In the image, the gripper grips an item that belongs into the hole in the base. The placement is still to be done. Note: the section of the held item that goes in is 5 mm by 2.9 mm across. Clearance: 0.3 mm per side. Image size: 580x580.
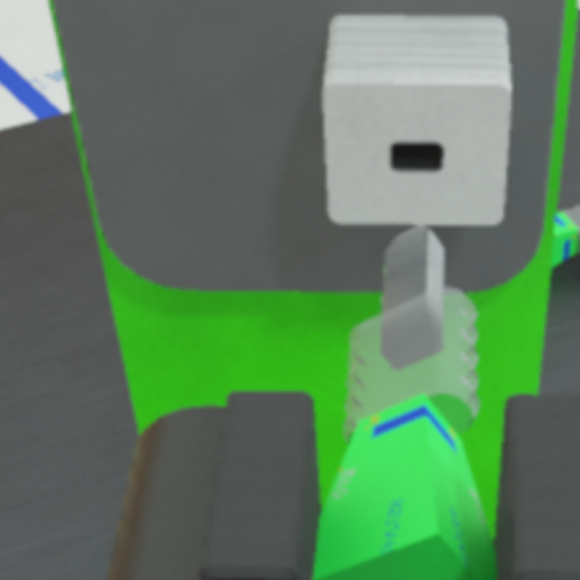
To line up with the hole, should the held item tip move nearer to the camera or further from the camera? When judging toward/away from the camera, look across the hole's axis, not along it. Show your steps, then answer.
Tip at [413, 236], hole at [416, 157]
Gap along the axis ≈ 21.4 mm
Pushed straight in, it lands at [416, 111]
Its miss has a component of 45.5 px nearer to the camera
Scale that way ≈ 8.32 px/mm
Offset = 45.5 / 8.32 = 5.5 mm
So: further
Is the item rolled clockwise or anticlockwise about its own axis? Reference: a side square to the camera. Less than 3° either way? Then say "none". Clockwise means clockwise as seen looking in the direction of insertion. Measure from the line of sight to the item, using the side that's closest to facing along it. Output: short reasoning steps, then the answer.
Across its tip, its midline runs from [400, 242] to [427, 230]
Square to the camera, that would run from [398, 236] to [429, 236]
So it's rolled about 32° anticlockwise
So: anticlockwise
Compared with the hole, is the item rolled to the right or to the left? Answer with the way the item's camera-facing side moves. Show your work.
Across its tip, its midline runs from [400, 242] to [427, 230]
Matched to the hole, that would run from [398, 236] to [429, 236]
So it's rolled about 31° to the left
So: left
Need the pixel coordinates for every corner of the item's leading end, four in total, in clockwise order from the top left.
[396, 236], [422, 223], [431, 236], [405, 249]
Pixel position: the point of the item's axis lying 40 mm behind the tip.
[407, 567]
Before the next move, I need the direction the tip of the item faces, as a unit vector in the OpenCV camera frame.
[0.01, -0.75, 0.66]
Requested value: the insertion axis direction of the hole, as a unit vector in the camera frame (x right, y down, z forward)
[0.01, -0.75, 0.66]
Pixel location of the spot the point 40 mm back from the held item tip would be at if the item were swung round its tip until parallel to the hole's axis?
[407, 567]
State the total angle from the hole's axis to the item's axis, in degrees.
0°
